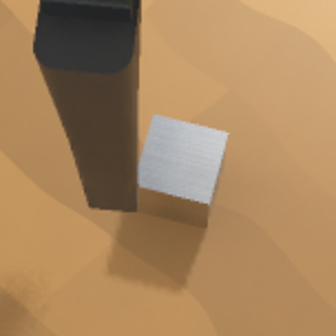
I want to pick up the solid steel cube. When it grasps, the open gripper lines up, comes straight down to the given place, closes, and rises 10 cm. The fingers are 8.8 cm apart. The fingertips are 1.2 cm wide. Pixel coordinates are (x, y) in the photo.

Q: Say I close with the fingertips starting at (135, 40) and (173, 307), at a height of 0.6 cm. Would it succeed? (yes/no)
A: yes
